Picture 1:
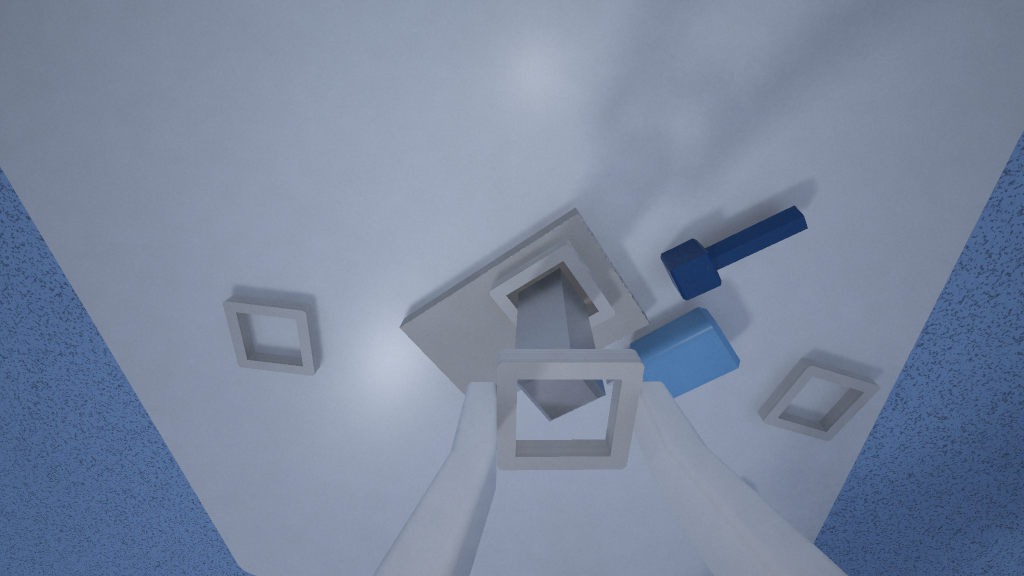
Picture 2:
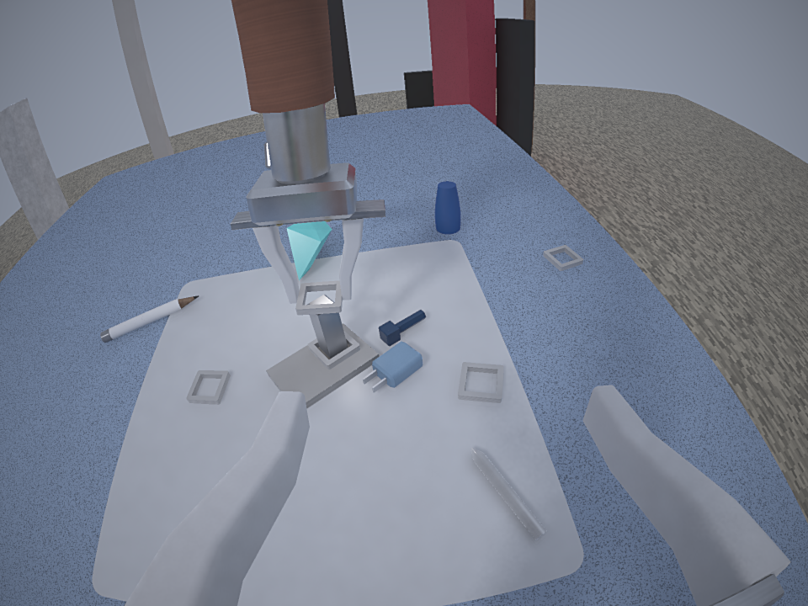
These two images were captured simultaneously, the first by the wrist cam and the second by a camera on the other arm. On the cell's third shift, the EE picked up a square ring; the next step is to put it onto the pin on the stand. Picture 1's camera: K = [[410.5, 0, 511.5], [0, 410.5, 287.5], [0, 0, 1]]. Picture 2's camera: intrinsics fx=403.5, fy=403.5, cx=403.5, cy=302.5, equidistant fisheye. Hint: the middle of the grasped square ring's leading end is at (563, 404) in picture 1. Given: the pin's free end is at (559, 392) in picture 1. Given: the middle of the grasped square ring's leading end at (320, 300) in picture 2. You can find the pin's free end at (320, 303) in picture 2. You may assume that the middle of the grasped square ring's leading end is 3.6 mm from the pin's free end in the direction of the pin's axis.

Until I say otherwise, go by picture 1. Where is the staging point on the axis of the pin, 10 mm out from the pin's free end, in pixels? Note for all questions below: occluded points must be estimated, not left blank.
(562, 418)

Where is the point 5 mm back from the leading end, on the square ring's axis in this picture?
(565, 417)

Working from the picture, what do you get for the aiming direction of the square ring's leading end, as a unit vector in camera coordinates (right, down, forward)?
[-0.02, -0.42, 0.91]

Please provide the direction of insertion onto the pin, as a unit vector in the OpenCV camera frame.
[0.05, -0.46, 0.88]

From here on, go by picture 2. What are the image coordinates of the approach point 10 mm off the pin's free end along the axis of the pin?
(318, 293)

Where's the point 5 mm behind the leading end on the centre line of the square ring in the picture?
(319, 295)

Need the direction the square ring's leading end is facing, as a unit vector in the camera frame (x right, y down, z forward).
[0.02, 0.79, 0.61]

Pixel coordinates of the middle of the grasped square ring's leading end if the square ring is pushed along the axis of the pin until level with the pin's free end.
(321, 303)

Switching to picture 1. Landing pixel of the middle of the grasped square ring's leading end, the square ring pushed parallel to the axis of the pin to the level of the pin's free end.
(562, 395)

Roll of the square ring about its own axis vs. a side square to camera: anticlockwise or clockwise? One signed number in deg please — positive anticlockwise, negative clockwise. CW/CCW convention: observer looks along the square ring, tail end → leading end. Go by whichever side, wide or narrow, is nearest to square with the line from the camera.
-12

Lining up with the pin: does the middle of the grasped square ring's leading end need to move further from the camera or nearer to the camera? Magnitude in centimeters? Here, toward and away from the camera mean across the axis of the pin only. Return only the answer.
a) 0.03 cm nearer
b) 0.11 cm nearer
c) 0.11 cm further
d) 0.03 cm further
b

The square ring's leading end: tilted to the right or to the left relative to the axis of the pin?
Left

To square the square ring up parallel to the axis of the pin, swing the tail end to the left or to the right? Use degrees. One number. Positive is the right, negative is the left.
-4

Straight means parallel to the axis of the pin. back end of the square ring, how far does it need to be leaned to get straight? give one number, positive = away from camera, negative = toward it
+2°

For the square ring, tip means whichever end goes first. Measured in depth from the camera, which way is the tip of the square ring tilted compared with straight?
Away from the camera

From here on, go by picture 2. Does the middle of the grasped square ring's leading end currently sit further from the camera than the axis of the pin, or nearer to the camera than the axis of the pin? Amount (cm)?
0.11 cm nearer
